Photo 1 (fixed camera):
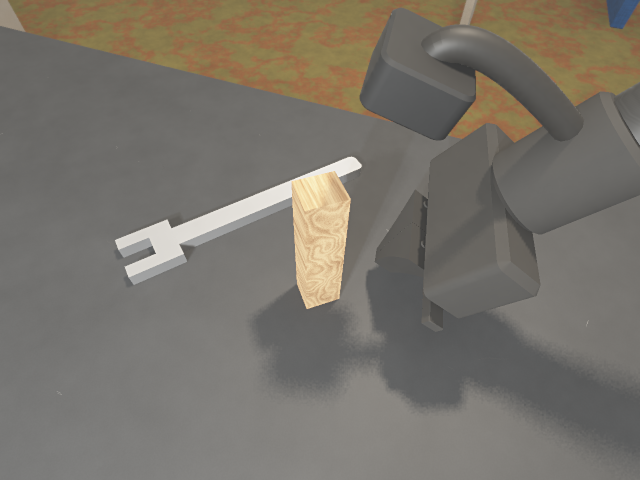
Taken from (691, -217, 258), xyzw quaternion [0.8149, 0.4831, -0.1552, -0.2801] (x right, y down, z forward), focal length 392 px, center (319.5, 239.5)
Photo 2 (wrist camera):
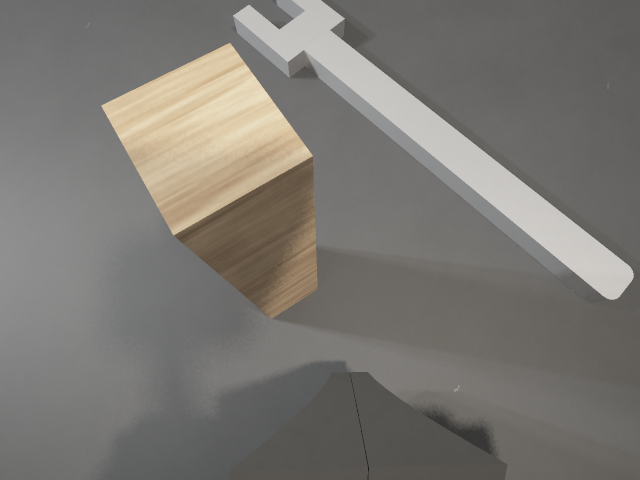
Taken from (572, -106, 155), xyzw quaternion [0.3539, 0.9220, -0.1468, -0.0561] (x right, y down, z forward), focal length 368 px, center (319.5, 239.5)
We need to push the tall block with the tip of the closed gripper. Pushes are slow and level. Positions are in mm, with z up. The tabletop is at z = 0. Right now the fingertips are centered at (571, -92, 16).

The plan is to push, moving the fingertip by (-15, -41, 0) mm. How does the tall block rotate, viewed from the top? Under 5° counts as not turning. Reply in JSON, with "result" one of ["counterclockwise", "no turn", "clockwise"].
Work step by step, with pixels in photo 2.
The push goes from (349, 390) to (303, 278).
In photo 2, it goes mostly up.
The center of mass is at (259, 239). Projected to the push's height, it's at (274, 270).
The push's line passes right of the center of mass.
Pushing up, right of the center of mass, turns it counterclockwise.
Answer: {"result": "counterclockwise"}

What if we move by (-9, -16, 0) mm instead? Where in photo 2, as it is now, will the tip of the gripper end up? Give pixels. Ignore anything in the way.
(338, 337)

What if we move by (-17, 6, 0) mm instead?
(394, 370)

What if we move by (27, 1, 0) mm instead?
(291, 451)

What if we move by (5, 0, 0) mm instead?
(338, 400)
